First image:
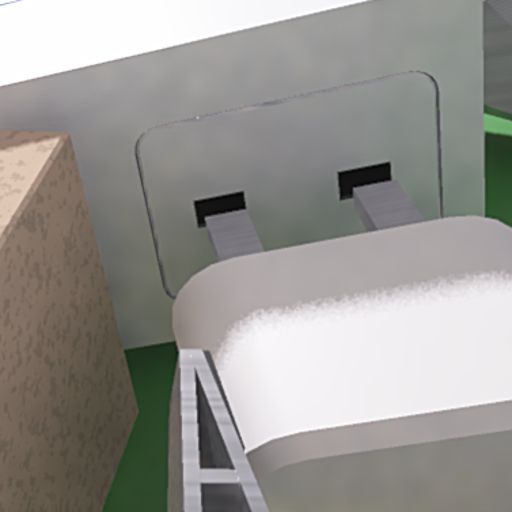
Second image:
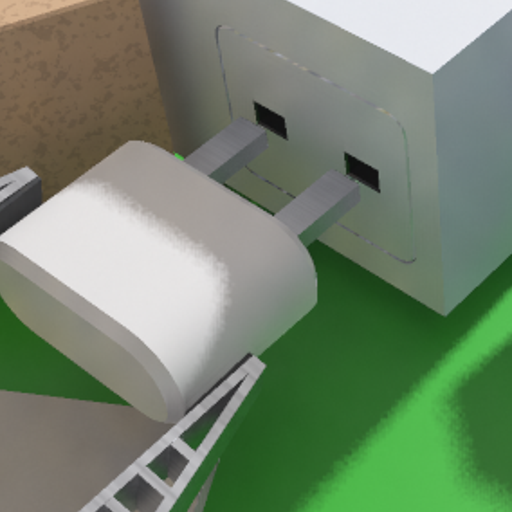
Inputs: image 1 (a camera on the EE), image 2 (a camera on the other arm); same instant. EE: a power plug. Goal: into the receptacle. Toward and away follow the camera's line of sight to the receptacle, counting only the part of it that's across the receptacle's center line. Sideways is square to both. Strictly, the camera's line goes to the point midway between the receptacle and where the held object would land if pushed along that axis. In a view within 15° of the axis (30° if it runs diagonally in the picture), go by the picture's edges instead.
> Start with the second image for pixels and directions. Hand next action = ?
It's lined up and straight, so push it straight in.
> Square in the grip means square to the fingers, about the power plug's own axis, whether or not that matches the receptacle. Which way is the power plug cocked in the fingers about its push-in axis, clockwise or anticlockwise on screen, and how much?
anticlockwise, 17°
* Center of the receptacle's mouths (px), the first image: (291, 195)
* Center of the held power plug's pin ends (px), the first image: (299, 207)
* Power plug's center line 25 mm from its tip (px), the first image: (356, 319)
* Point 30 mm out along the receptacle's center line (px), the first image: (359, 328)
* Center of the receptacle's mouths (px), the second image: (315, 145)
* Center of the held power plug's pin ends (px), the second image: (301, 156)
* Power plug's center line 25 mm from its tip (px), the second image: (198, 239)
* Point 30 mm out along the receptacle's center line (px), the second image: (192, 244)
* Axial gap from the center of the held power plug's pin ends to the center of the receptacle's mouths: 3.7 mm
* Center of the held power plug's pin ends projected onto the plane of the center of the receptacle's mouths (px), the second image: (315, 144)
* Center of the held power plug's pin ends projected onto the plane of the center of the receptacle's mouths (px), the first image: (292, 193)
